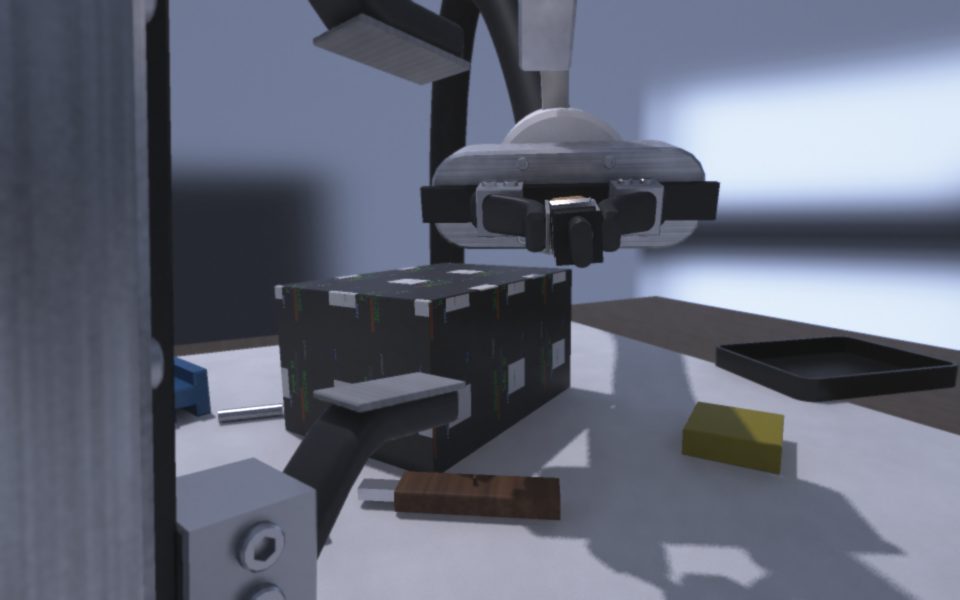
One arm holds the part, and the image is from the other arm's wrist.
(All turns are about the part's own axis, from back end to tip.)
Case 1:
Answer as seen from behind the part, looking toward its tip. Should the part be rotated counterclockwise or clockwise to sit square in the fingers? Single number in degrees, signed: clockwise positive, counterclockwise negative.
-4
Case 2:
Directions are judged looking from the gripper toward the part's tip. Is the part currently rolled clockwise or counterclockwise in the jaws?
clockwise
